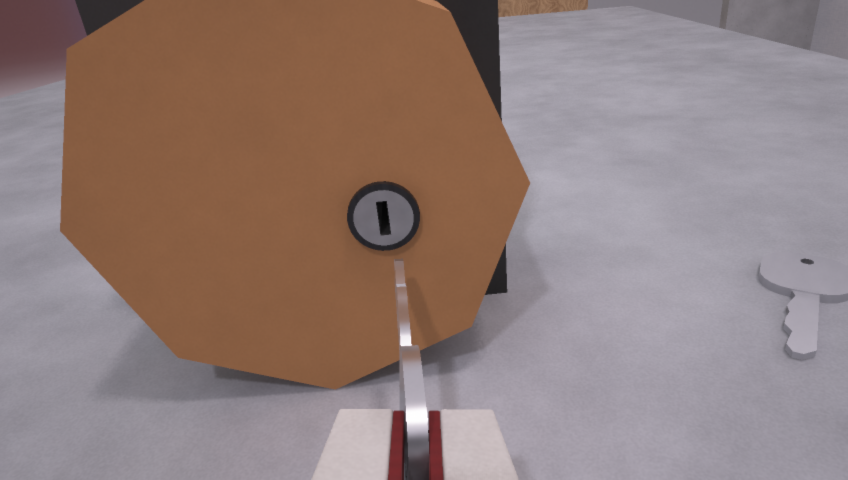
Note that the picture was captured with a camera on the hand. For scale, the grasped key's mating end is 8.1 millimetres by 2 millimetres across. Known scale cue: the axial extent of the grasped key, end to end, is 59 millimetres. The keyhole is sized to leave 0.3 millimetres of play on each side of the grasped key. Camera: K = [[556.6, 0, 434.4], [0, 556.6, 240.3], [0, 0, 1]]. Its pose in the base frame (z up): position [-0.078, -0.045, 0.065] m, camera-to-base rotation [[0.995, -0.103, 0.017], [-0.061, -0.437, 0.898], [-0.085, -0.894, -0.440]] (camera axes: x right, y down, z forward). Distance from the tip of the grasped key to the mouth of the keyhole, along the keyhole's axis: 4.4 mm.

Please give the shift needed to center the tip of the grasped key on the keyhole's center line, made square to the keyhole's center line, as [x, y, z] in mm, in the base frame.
[-2.4, 0.0, 9.9]
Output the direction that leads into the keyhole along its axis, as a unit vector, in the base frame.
[0.00, 1.00, 0.00]
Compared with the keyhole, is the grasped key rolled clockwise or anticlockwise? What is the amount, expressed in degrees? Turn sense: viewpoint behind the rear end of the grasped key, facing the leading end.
6 degrees clockwise
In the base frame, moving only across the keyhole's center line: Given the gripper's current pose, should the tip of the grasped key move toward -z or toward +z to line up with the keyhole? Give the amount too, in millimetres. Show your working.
Move to the right ≈ -3.7 mm, along [0.99, 0.00, -0.14]
Move further from the camera ≈ -9.4 mm, along [-0.14, 0.00, -0.99]
z: -3.7 × -0.14 + -9.4 × -0.99 = 9.8 mm
Answer: 9.8 mm +z
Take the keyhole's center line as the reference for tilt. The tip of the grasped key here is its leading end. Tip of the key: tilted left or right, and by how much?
Left by 3°
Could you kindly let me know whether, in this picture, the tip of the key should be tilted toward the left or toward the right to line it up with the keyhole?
The tip should be tilted toward the right.
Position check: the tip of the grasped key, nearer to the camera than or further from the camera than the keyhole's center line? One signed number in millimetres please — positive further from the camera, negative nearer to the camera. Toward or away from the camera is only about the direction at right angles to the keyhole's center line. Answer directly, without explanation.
9.4
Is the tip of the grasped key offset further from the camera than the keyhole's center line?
yes
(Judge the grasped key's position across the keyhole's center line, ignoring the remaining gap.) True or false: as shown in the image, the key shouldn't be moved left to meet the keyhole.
False
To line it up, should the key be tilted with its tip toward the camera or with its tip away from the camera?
Tilt it 10° with its tip away from the camera.
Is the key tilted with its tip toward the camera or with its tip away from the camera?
It's tilted 10° with its tip toward the camera.
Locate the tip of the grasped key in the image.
(398, 262)
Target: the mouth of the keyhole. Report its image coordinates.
(383, 218)
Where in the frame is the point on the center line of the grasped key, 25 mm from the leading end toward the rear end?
(404, 340)
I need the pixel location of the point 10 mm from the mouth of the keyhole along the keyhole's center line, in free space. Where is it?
(382, 236)
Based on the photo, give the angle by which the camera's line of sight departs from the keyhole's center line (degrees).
24
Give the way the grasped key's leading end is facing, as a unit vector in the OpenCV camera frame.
[-0.10, -0.59, 0.80]
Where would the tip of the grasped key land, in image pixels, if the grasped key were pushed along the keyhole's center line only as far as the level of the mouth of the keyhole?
(398, 254)
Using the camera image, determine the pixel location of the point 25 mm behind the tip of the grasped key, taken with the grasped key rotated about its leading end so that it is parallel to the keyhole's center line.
(398, 323)
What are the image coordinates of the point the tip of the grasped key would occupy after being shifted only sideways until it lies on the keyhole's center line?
(383, 226)
